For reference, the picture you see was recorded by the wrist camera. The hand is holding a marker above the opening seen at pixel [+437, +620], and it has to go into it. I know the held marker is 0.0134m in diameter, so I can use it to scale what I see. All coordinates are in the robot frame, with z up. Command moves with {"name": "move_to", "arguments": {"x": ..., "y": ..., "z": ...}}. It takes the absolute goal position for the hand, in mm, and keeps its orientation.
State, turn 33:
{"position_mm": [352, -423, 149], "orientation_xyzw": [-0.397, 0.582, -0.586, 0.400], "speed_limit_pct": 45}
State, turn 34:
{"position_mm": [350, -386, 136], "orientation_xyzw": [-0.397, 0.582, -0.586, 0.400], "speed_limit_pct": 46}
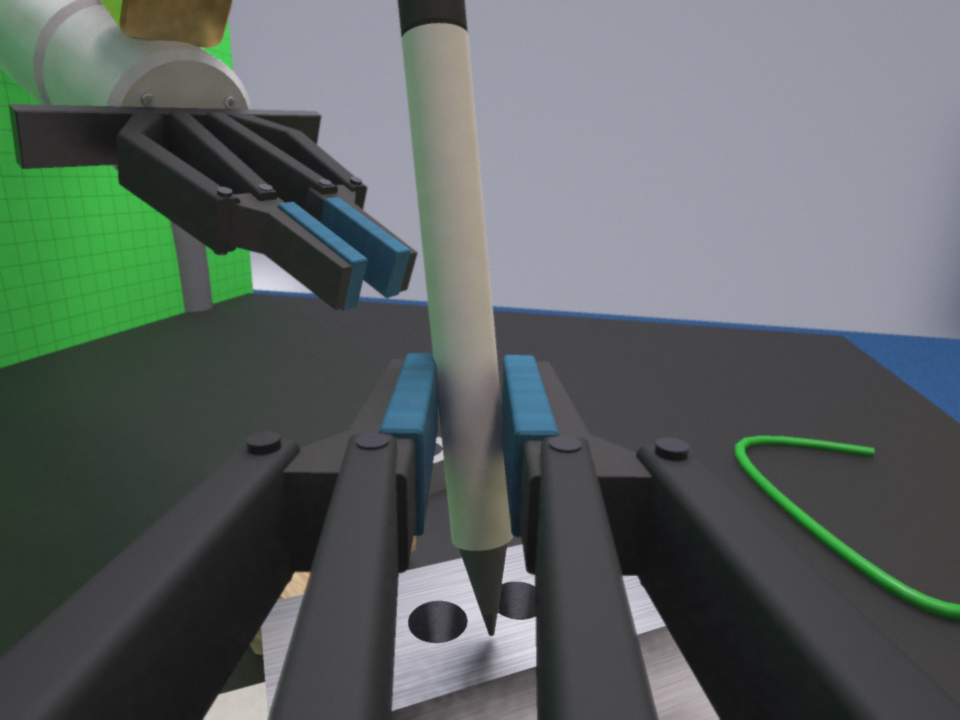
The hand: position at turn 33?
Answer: [352, -423, 149]
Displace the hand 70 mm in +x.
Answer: {"name": "move_to", "arguments": {"x": 420, "y": -386, "z": 136}}
